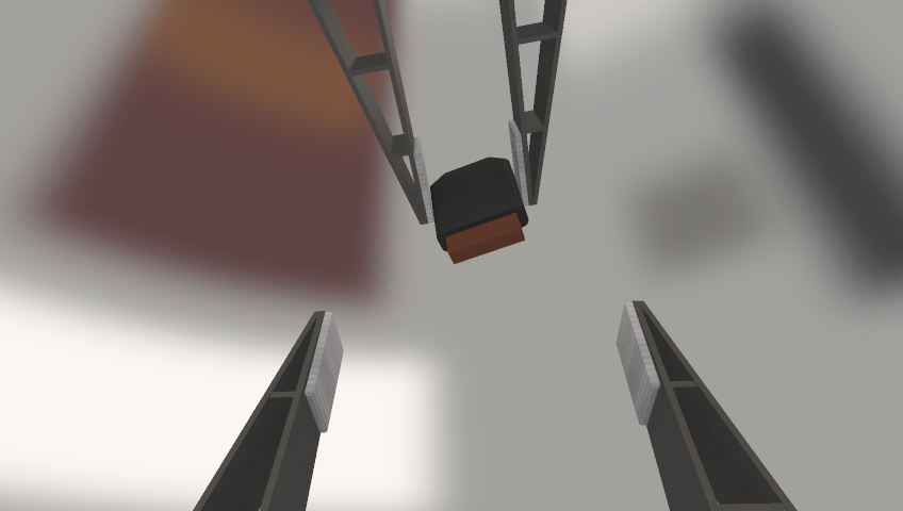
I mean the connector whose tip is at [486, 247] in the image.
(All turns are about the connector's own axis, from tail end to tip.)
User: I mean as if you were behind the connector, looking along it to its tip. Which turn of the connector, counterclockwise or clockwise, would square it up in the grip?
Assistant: counterclockwise

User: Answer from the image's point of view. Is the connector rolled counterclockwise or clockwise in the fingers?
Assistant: counterclockwise

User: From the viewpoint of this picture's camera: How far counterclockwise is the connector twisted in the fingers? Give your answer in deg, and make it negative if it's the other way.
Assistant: 11.4
